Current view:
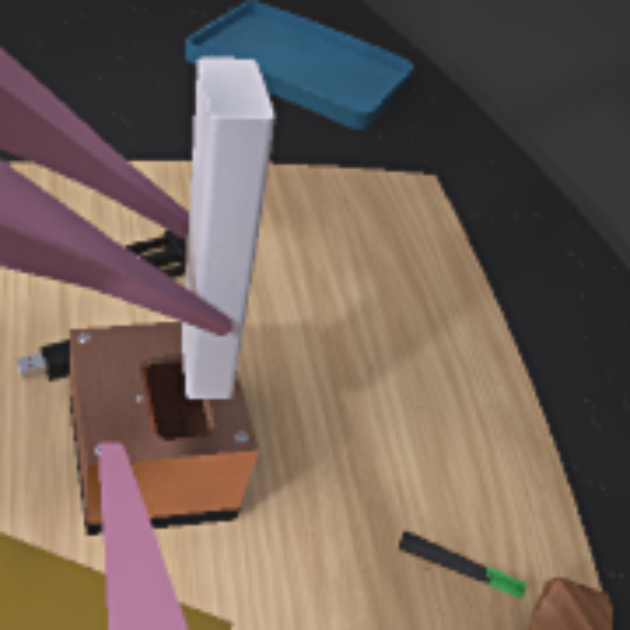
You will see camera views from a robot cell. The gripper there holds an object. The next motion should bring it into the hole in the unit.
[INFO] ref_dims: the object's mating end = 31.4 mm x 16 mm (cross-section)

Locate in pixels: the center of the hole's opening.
(176, 395)
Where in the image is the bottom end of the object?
(206, 364)
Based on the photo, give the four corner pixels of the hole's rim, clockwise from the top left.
(143, 361), (193, 357), (211, 432), (158, 437)
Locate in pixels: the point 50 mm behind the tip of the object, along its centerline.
(218, 258)
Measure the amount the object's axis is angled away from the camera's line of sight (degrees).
40 degrees
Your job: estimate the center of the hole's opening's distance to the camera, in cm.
28.8 cm
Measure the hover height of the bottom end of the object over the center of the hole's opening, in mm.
17.8 mm
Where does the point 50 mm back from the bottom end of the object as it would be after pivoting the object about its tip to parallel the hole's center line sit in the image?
(225, 260)
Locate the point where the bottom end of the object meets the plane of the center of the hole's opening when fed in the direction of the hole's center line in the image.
(200, 394)
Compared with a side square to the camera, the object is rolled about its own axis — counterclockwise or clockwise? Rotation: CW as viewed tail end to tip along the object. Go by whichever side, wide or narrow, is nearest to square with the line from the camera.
Counterclockwise
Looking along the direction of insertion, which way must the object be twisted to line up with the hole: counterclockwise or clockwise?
counterclockwise
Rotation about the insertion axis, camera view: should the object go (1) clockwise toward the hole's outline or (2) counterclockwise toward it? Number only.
2
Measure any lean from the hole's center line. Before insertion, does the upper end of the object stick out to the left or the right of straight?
left
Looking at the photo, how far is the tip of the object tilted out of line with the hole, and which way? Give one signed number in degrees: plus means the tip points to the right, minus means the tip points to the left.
3°
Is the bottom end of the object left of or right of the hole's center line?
Right
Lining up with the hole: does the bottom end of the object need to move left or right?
Left
